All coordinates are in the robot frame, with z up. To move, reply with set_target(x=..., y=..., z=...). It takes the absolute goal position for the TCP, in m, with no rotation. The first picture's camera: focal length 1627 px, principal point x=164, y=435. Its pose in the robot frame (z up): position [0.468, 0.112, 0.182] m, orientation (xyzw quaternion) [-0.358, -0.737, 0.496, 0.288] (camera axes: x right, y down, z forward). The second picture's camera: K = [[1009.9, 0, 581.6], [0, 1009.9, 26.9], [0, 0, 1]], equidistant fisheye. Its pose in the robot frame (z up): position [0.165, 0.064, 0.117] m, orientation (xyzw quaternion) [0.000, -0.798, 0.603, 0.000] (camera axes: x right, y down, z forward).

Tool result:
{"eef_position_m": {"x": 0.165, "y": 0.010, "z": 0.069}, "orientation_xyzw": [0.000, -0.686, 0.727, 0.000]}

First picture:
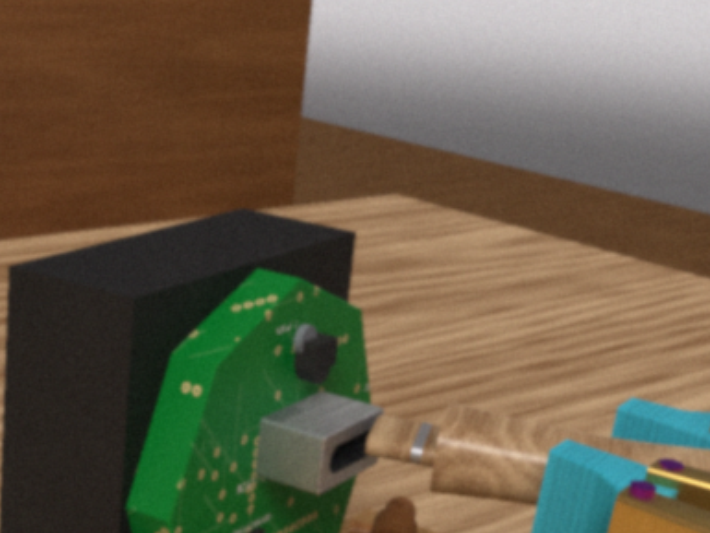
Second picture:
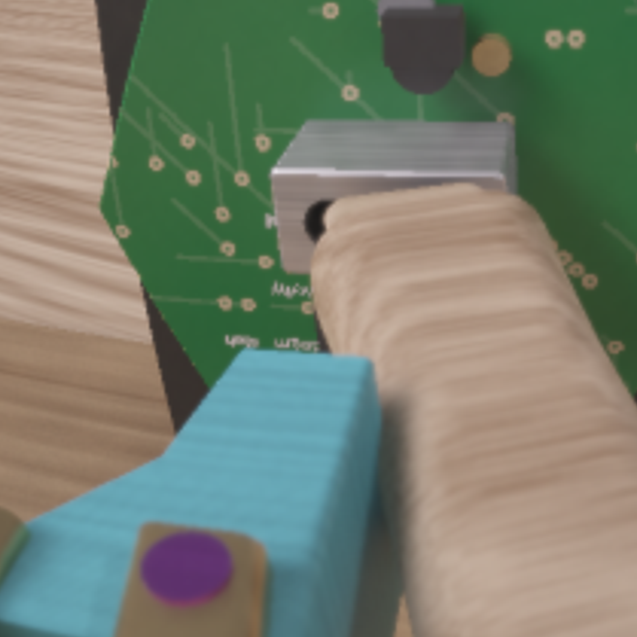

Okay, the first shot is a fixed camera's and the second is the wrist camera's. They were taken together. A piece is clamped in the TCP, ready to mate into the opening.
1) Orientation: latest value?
[0.000, -0.686, 0.727, 0.000]
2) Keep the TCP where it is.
set_target(x=0.165, y=0.010, z=0.069)
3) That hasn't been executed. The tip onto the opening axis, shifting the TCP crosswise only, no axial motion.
set_target(x=0.168, y=0.010, z=0.065)
